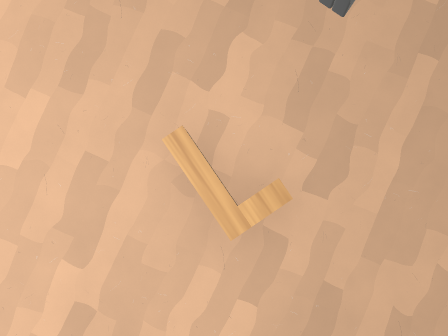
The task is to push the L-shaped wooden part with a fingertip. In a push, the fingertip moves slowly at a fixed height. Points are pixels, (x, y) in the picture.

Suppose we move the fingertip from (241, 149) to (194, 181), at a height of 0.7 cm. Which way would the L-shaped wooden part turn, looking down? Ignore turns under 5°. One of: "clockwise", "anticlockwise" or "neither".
anticlockwise
